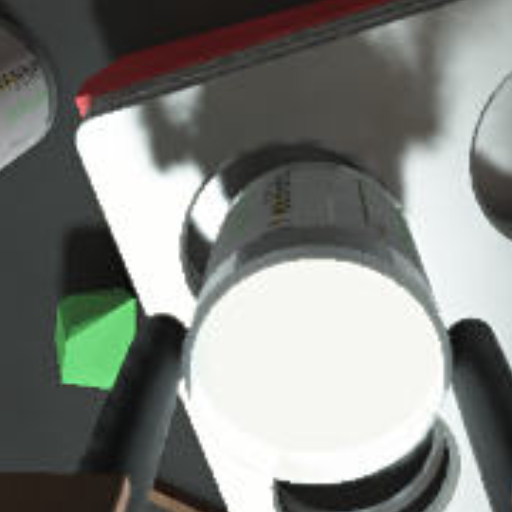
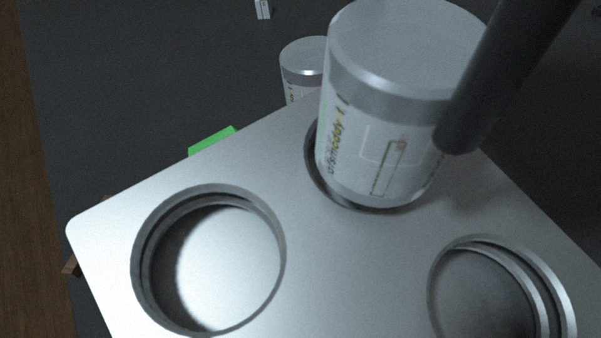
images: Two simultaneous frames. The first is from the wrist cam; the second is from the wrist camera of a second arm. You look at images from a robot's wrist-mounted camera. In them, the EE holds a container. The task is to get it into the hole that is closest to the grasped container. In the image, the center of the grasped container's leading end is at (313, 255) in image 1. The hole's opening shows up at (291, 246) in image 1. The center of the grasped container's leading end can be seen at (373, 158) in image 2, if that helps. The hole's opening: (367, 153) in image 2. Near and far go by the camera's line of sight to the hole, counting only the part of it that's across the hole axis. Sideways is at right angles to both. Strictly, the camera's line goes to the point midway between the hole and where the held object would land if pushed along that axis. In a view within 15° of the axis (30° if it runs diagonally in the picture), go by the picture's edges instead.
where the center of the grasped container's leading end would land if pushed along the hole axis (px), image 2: (370, 163)
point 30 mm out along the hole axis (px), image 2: (387, 116)
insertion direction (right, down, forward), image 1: [-0.18, -0.34, 0.93]
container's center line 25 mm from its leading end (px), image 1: (315, 295)
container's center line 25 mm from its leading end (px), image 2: (386, 119)

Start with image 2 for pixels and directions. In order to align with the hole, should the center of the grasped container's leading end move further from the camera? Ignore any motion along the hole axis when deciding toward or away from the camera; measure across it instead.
yes

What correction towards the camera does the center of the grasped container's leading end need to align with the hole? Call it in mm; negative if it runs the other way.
-4.1
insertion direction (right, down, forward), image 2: [-0.09, 0.44, 0.89]

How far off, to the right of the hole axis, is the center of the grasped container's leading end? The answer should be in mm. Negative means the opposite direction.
+3.4
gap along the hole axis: 5.1 mm

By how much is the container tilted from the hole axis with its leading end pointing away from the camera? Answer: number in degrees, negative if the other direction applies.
-6

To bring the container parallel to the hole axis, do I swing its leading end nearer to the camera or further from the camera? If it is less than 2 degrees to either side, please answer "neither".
further

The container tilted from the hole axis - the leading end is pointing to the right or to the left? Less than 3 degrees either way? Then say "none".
right

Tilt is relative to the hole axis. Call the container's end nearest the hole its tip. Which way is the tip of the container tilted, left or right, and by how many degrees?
Right, 7 degrees
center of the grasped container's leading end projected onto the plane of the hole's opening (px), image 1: (310, 248)
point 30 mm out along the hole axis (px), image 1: (310, 292)
